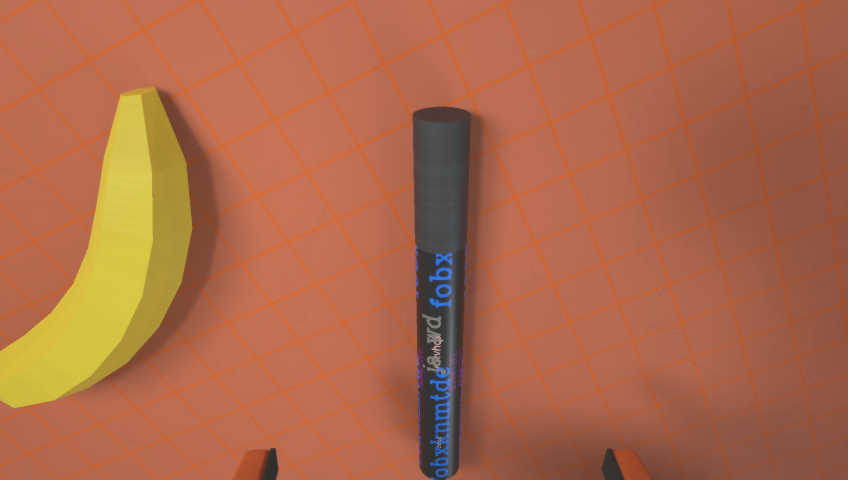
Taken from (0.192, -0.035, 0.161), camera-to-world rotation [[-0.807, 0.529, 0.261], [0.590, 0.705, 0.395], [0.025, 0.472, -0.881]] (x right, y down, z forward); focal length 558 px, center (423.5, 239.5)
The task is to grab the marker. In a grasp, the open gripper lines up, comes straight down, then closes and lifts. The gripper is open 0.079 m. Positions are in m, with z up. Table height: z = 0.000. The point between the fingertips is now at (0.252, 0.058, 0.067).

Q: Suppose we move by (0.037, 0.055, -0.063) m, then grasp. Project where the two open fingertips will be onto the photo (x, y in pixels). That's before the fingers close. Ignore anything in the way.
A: (337, 443) and (536, 443)

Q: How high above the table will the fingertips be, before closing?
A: 0.004 m

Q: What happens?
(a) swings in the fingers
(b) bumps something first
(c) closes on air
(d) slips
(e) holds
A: e

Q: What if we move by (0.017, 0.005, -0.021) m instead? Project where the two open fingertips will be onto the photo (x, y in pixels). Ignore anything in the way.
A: (260, 431) and (536, 431)

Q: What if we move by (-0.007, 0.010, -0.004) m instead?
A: (328, 453) and (639, 453)
